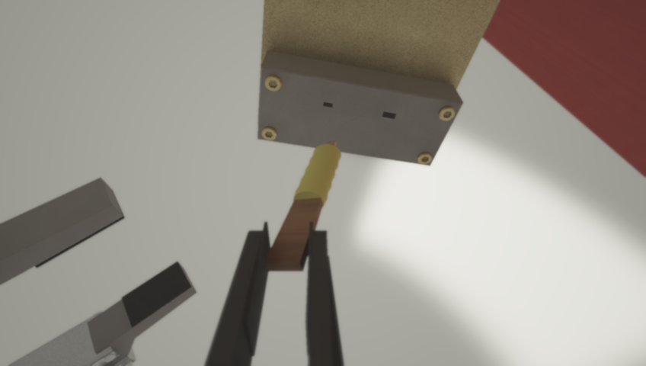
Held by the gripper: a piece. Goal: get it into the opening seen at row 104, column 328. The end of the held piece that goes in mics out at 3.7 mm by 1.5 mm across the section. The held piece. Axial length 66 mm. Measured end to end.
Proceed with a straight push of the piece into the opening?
Not yet. Tilt the piece's rear end 11° right and 5° away from the camera, pivoting on its tip. Roll it 27° clockwise, as seen from its rear end. Shift the piece 1.8 mm left and 9.6 mm toward the camera. Then slide it straight in.
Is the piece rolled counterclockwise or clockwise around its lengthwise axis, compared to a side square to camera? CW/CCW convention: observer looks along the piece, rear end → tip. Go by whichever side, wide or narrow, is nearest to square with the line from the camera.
counterclockwise
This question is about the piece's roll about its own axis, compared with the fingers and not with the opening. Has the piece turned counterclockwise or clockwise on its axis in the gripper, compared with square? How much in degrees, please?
Hard to tell from this view: probably between 12° counterclockwise and 42° counterclockwise. I'd look again from closer, or from another side.
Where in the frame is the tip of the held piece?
(332, 142)
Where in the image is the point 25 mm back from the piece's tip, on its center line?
(318, 176)
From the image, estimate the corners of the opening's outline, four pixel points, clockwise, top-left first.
(323, 102), (333, 103), (332, 107), (322, 106)
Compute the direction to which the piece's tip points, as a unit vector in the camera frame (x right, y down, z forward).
[0.22, -0.60, 0.77]
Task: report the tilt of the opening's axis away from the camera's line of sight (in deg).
30
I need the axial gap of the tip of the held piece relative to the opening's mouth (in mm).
13.8
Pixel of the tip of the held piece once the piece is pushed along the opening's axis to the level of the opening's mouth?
(332, 124)
